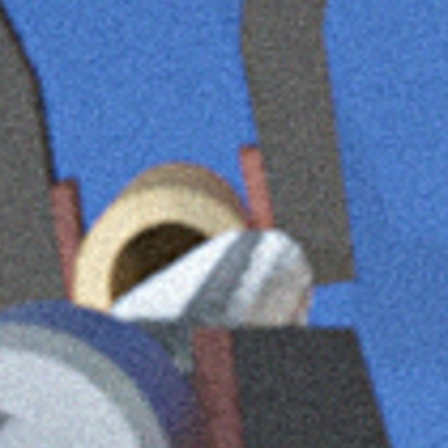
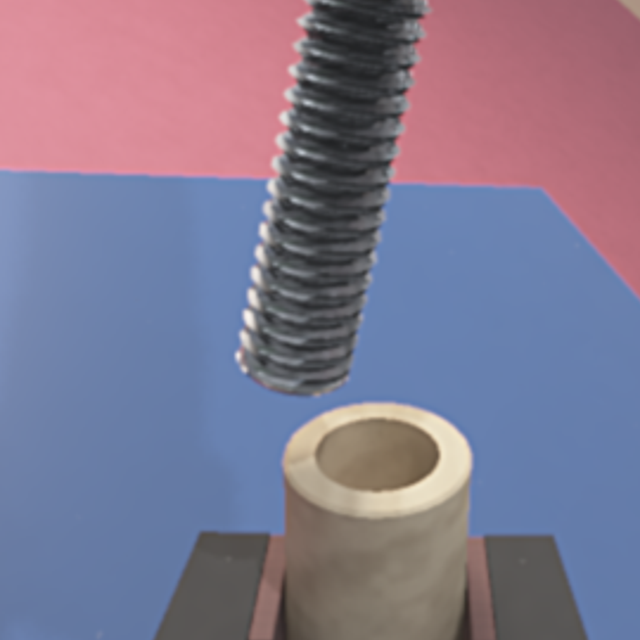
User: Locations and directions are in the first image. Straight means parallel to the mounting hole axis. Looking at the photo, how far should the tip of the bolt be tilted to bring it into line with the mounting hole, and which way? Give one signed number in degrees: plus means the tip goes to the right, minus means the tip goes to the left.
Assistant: -11°
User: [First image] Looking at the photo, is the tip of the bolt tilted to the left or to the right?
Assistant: To the right.
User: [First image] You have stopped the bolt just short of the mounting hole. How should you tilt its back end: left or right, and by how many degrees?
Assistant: Right, 11°
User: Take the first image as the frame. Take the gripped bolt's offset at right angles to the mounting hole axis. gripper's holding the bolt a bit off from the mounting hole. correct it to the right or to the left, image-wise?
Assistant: to the left
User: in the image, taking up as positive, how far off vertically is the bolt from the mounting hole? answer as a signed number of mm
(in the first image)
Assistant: +0.8 mm
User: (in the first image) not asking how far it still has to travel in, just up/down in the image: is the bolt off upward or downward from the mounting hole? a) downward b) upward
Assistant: b
